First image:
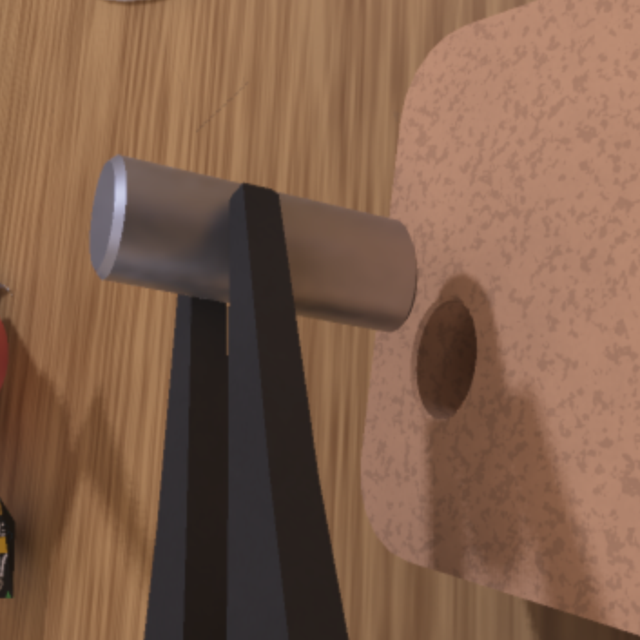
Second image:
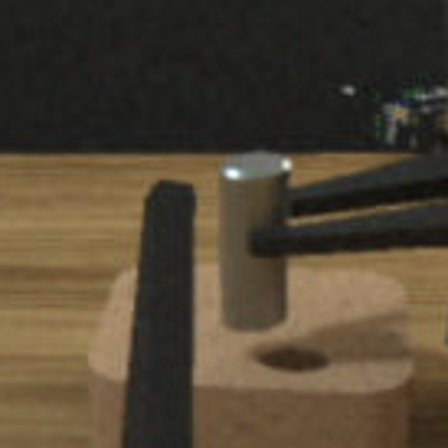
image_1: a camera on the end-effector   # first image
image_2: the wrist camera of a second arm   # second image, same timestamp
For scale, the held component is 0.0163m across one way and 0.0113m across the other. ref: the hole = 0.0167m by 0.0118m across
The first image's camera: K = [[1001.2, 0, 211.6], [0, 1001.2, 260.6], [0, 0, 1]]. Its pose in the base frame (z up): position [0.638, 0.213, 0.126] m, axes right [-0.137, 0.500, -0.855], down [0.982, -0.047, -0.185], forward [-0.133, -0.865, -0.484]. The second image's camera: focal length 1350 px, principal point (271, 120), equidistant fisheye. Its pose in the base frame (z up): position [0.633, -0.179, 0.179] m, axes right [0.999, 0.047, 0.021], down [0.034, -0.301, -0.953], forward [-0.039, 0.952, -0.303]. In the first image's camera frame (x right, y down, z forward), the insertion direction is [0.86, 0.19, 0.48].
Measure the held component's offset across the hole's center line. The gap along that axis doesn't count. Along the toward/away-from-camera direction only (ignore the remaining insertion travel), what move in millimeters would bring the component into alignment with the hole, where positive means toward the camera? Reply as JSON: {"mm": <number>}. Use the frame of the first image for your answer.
{"mm": 1}
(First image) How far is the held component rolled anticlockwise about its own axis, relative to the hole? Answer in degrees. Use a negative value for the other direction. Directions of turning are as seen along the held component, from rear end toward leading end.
20
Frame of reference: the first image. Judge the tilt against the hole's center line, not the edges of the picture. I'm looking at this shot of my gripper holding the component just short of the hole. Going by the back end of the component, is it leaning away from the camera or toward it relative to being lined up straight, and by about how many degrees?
Away from the camera, 7°
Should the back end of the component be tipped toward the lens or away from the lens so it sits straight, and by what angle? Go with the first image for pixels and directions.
Toward the lens, 7°
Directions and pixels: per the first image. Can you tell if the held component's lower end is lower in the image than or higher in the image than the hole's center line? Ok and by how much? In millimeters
10 mm higher
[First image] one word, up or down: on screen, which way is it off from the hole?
up
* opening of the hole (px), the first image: (442, 358)
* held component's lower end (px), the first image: (397, 276)
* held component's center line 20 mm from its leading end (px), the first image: (266, 248)
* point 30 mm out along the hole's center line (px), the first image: (263, 325)
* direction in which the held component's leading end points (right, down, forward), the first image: [0.91, 0.18, 0.37]
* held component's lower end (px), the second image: (254, 321)
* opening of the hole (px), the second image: (294, 359)
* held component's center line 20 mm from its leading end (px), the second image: (254, 248)
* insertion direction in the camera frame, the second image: [-0.02, 0.95, 0.30]
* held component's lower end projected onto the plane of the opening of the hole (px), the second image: (253, 357)
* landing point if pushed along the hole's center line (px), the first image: (450, 288)
